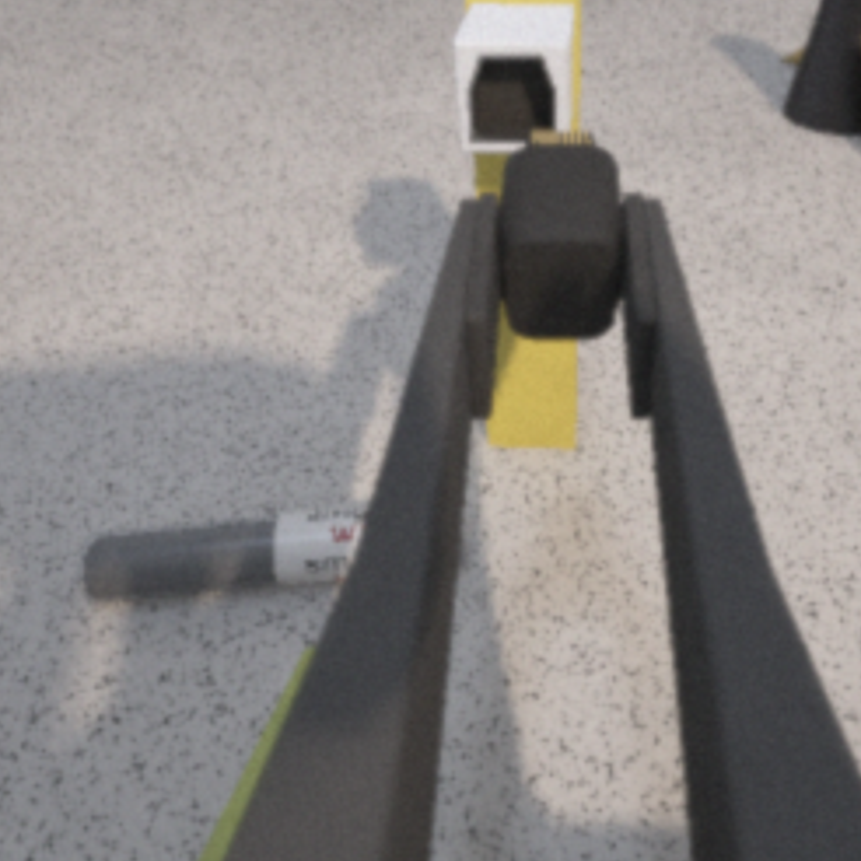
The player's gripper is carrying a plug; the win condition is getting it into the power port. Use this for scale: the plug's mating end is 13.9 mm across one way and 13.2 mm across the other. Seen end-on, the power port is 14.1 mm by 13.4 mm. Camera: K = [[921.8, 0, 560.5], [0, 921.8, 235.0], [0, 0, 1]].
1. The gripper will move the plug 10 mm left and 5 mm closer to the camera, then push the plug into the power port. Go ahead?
Not yet. Swing the plug's tail end 4 degrees left and 7 degrees closer to the camera, pivoting on its tip. Then make that move, and slide it straight in.
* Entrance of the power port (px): [512, 100]
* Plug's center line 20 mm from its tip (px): [560, 244]
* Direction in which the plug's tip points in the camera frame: [0.00, -0.59, 0.81]
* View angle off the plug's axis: 32 degrees
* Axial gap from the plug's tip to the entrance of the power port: 12 mm
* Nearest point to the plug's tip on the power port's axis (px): [505, 127]
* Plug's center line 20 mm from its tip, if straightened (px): [554, 229]
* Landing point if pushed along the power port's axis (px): [564, 138]
